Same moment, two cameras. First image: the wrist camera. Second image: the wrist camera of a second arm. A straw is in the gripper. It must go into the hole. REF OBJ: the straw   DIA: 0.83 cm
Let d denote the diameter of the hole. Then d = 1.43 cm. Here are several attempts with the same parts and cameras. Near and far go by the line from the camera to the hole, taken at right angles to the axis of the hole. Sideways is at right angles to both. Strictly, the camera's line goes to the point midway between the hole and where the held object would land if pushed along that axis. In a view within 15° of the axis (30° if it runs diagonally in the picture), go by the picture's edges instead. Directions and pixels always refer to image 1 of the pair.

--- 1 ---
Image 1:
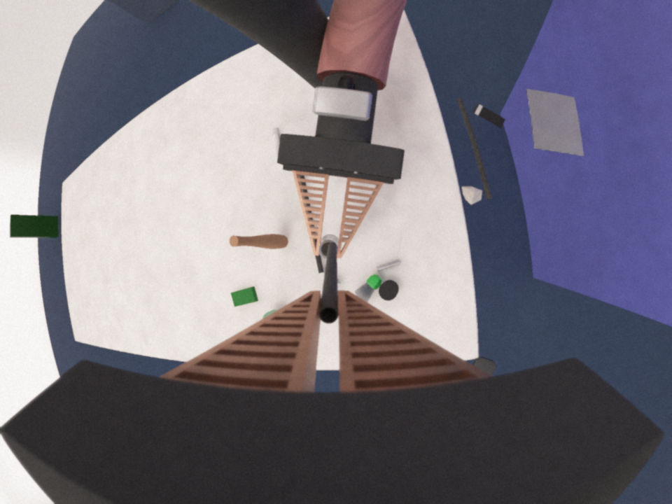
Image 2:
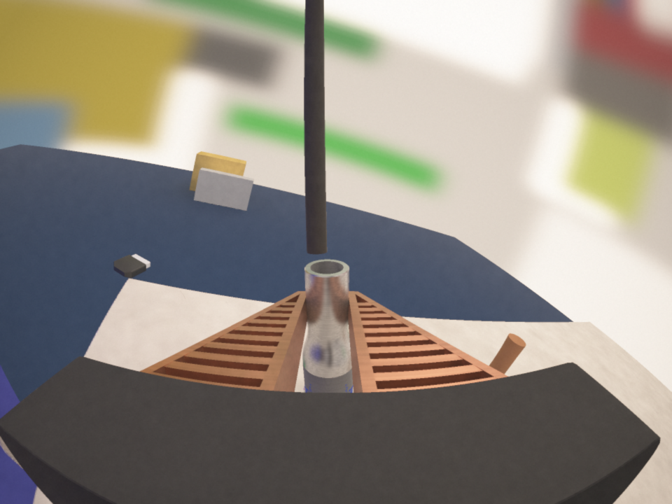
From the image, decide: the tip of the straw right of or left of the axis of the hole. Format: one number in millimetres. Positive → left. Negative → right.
-4.3
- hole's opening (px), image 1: [328, 249]
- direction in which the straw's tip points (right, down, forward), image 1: [0.00, -0.20, 0.98]

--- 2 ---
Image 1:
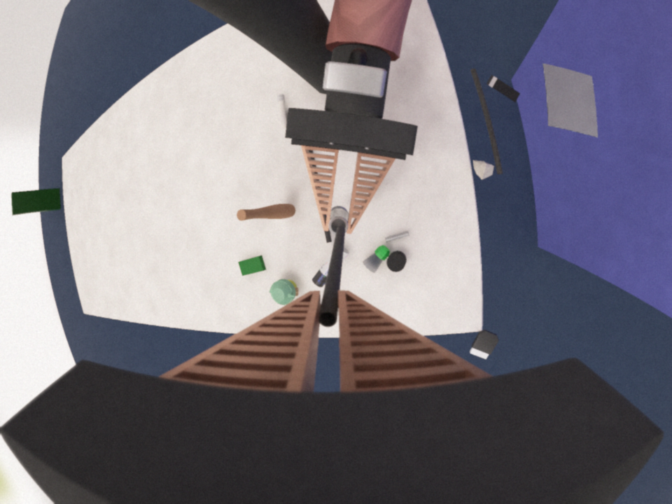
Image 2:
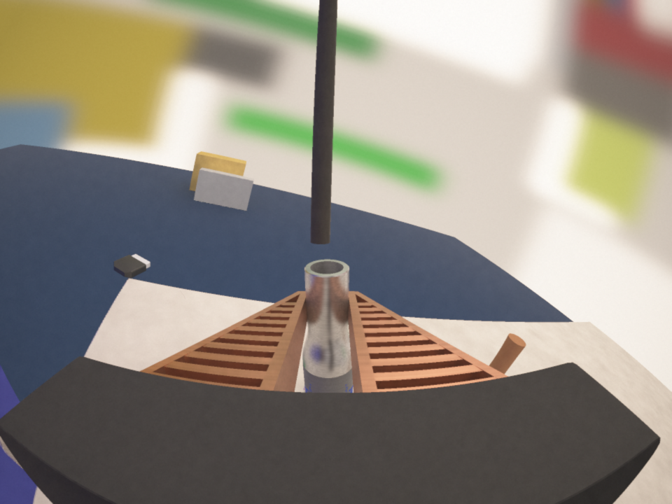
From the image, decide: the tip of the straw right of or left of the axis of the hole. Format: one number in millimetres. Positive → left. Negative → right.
-2.5
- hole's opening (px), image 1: [338, 226]
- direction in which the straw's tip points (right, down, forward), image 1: [0.05, -0.32, 0.95]

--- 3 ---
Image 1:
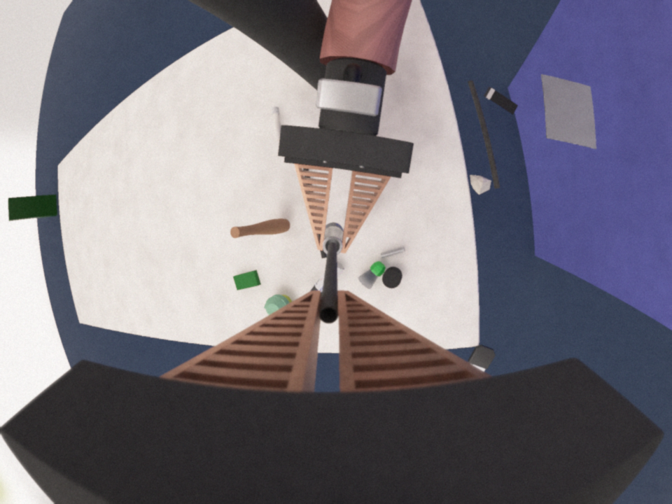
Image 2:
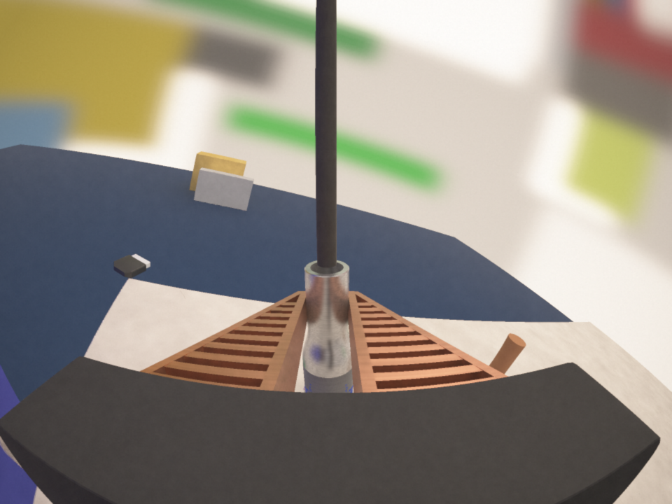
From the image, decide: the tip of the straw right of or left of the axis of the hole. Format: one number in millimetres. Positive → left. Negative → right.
0.0
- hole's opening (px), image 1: [332, 246]
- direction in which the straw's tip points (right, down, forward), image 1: [0.00, -0.20, 0.98]

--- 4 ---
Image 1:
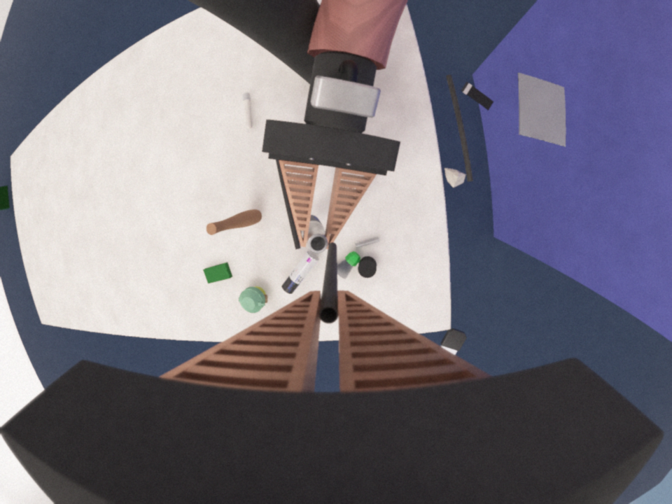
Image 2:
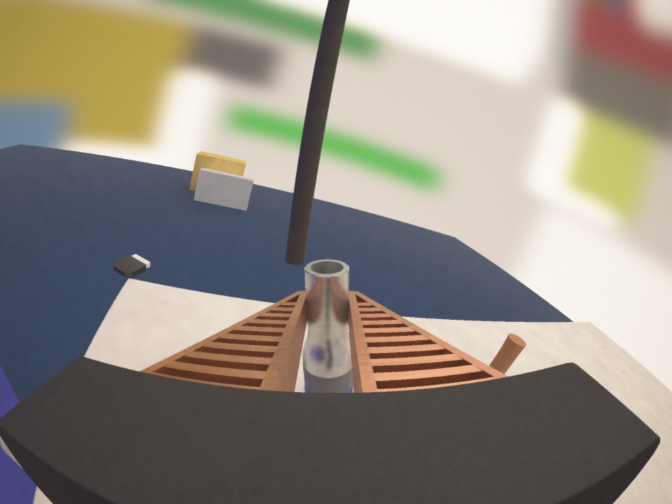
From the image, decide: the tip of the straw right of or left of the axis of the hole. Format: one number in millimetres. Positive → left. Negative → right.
-11.2
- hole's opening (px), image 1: [317, 243]
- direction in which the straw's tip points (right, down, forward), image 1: [0.00, -0.20, 0.98]

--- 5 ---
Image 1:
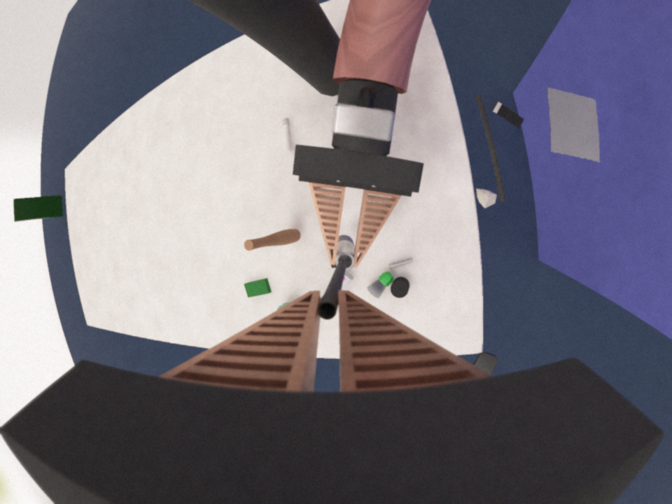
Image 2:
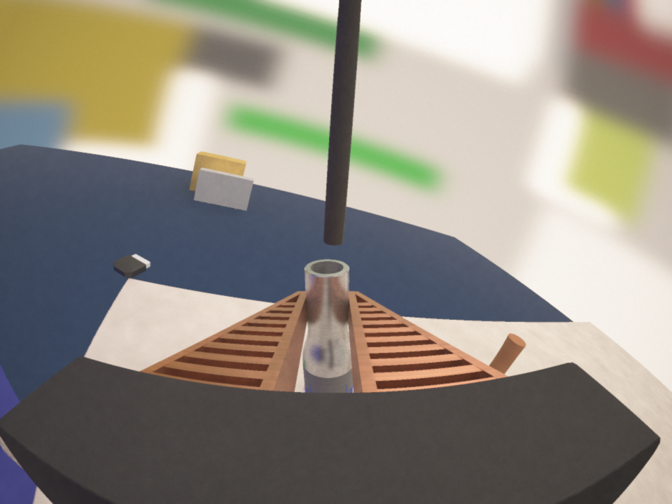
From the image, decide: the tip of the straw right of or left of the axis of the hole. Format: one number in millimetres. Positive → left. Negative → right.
2.6
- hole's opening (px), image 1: [345, 261]
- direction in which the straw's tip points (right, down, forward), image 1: [0.06, -0.09, 0.99]

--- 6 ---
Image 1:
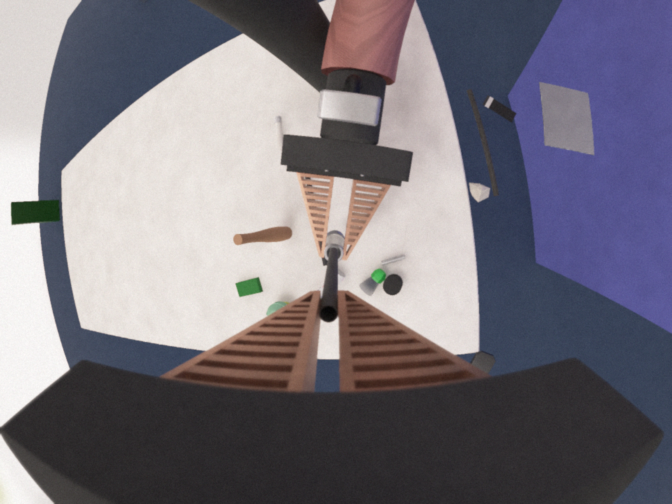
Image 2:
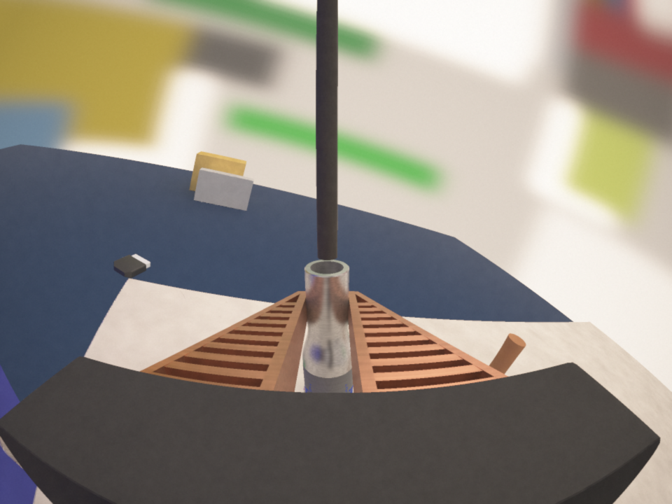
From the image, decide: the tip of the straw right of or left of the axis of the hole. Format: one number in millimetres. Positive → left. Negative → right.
0.0
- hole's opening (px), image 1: [333, 253]
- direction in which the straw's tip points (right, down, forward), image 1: [0.01, -0.17, 0.99]
